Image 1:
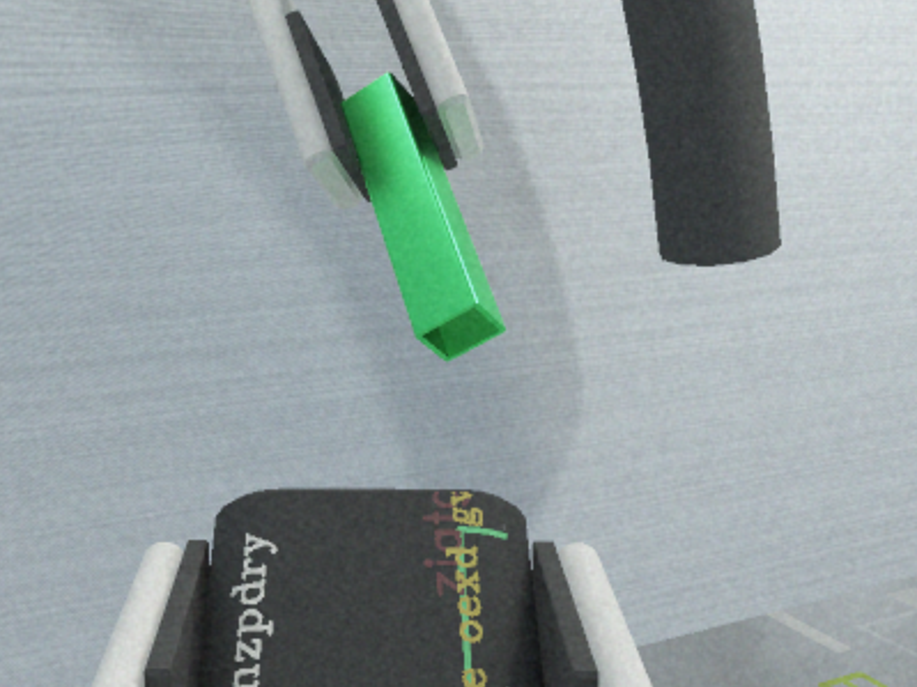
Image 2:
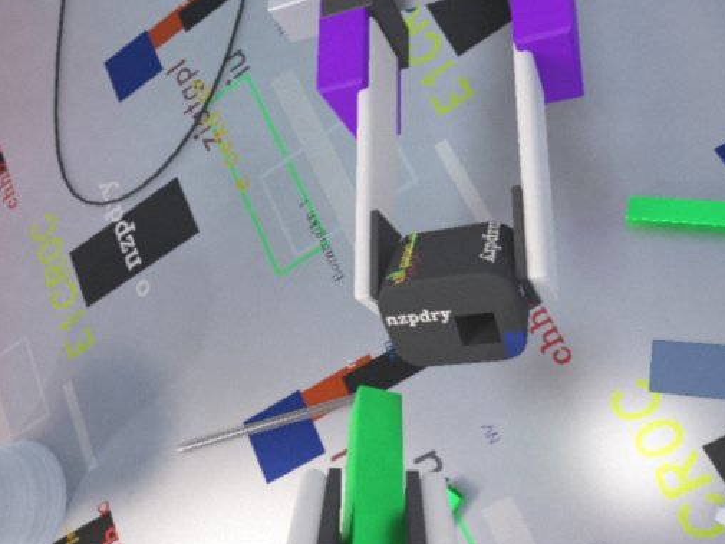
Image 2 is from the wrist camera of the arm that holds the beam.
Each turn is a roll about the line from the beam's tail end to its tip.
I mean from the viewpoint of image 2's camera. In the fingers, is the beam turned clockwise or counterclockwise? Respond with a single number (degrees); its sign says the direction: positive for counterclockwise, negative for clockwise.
-13.5
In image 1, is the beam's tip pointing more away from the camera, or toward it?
Toward
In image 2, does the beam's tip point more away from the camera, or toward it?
Away
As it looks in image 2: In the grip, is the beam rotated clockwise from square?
Yes
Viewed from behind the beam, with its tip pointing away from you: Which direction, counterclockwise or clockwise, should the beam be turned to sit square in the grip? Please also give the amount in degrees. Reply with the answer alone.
13.5 degrees counterclockwise
